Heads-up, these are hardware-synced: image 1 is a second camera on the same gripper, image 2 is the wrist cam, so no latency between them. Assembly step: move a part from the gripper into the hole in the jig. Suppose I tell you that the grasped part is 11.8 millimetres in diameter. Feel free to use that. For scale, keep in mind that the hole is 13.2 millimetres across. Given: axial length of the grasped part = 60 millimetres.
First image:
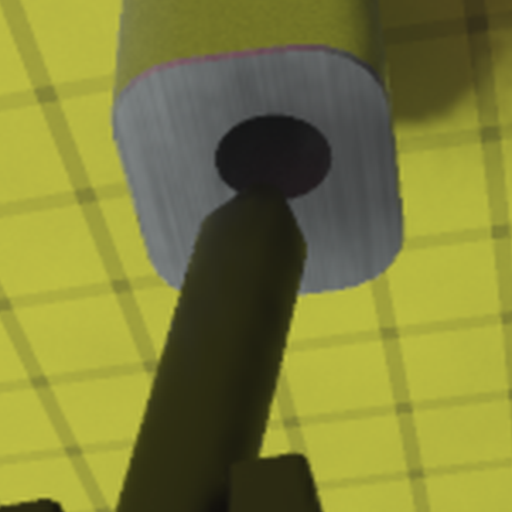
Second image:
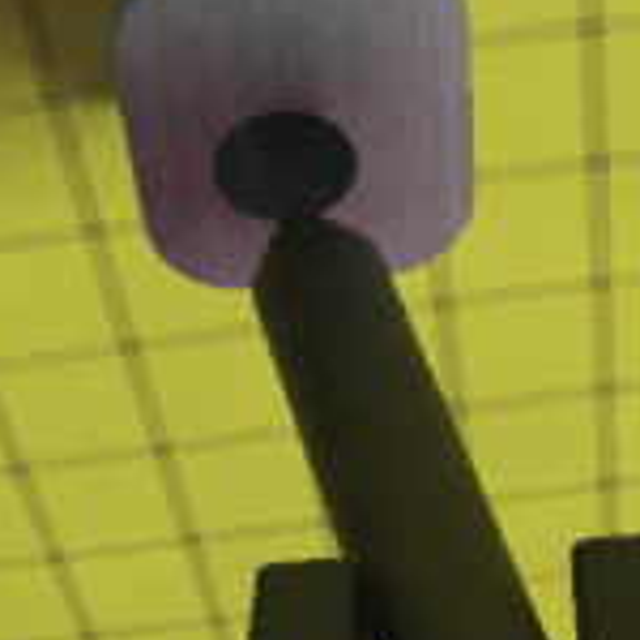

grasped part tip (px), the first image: (265, 196)
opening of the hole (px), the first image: (273, 159)
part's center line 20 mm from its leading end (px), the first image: (227, 337)
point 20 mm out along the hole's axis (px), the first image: (277, 287)
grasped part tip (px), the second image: (298, 229)
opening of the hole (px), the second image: (285, 167)
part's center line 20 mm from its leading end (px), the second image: (358, 385)
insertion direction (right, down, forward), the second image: [-0.12, -0.78, 0.62]
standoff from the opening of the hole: 7 mm
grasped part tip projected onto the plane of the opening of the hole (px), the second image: (295, 176)
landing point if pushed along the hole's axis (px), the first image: (264, 152)

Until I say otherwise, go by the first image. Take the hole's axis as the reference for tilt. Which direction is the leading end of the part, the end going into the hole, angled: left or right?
right

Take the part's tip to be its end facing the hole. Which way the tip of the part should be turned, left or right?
It should be turned to the left.

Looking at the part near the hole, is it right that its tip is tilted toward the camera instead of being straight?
Yes

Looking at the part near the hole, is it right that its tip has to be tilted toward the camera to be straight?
No

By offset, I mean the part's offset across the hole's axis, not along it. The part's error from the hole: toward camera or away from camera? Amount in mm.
Toward camera, 1 mm.

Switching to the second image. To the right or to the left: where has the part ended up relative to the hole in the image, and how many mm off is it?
To the right, 1 mm

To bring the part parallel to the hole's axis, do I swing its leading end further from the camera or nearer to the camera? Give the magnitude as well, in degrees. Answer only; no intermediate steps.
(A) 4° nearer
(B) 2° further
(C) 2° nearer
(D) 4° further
C

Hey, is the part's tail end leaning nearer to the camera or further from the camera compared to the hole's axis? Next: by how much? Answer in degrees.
nearer, 2°
